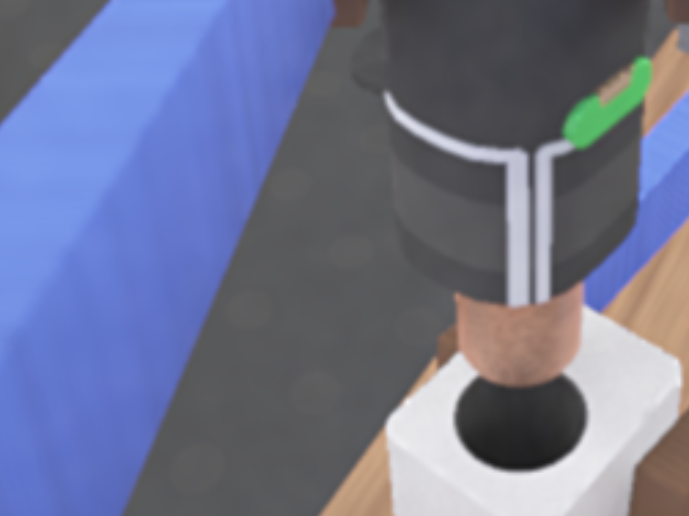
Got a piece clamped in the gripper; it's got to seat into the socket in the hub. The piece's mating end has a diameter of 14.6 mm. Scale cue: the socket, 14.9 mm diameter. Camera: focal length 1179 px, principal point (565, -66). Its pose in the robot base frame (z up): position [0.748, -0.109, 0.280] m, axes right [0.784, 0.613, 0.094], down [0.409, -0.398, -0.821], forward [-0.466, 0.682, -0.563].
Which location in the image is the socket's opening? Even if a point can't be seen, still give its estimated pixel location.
(520, 414)
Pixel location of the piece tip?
(520, 338)
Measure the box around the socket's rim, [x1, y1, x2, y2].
[457, 364, 584, 470]
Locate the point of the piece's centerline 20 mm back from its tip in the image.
(519, 207)
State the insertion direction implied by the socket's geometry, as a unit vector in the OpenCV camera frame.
[-0.01, 0.88, 0.47]
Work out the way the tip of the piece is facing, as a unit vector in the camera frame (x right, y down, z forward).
[-0.01, 0.88, 0.47]
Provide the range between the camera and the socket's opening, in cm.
14.9 cm
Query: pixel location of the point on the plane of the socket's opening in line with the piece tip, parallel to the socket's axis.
(520, 379)
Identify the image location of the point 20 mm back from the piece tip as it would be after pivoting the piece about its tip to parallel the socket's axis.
(519, 207)
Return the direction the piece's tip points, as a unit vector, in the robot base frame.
[0.13, -0.04, -0.99]
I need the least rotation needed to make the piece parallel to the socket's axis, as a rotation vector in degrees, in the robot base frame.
[0, 0, 0]
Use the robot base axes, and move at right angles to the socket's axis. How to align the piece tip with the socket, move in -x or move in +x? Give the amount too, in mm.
3.3 mm +x
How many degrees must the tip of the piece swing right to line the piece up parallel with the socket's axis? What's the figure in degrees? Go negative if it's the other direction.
0.0
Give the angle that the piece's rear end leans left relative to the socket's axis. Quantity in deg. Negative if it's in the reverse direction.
0.0
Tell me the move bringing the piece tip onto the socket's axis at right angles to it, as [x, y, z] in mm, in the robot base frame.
[3.3, -4.0, 0.6]
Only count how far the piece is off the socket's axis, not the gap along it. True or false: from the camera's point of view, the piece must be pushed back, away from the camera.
False
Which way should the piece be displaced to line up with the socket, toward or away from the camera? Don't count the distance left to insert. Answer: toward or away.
toward
